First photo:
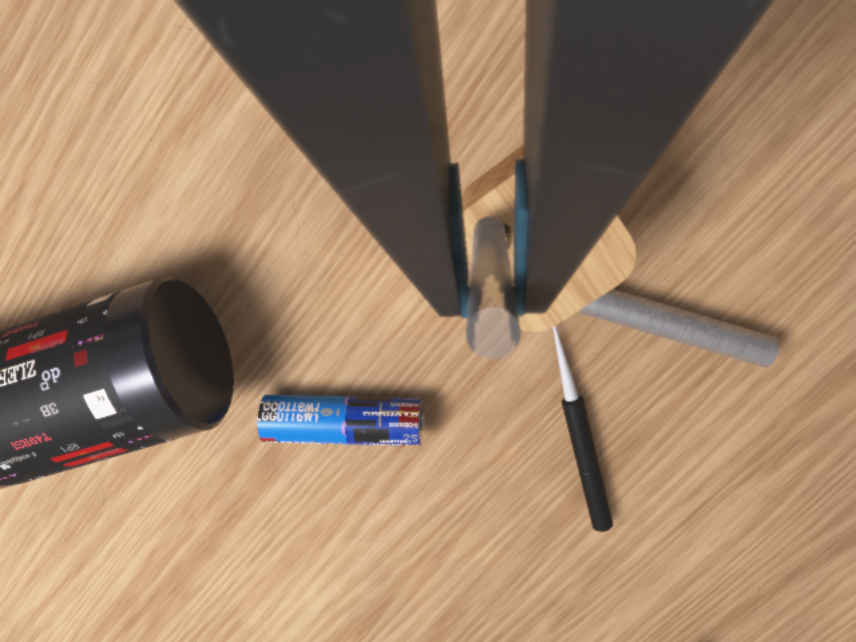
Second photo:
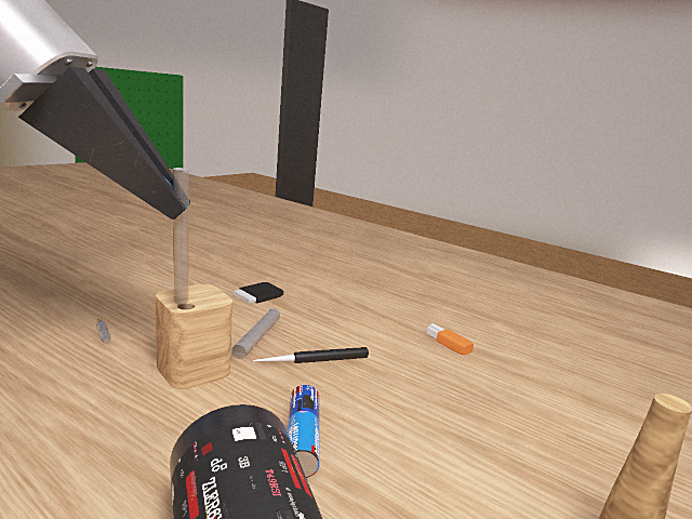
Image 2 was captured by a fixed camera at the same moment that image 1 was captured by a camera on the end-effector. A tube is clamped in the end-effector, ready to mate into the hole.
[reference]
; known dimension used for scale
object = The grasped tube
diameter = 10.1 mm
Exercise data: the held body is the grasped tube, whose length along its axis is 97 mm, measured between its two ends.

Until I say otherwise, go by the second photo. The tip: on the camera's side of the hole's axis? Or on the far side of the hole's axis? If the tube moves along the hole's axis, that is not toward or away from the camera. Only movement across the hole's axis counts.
camera's side
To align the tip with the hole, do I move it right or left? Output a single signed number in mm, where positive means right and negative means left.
3
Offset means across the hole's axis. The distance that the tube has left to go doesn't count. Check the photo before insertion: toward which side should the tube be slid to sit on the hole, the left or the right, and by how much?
The right, 3 mm
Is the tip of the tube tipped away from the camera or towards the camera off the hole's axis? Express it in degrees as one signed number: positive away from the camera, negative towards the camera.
0
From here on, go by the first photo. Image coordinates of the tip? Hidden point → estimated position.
(489, 231)
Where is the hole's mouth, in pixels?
(494, 239)
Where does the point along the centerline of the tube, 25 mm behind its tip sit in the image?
(490, 248)
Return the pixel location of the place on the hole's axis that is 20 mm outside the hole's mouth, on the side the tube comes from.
(495, 252)
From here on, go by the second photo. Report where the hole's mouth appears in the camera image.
(186, 306)
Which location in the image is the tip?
(181, 301)
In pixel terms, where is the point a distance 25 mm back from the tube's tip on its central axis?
(181, 269)
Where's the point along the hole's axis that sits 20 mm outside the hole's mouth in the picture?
(186, 280)
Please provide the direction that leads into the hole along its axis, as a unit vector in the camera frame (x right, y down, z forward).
[-0.10, 0.94, 0.32]
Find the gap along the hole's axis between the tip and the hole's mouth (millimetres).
4
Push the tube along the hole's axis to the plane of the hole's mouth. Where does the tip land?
(181, 306)
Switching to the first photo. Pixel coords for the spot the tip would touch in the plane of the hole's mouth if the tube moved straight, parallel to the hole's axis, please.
(489, 229)
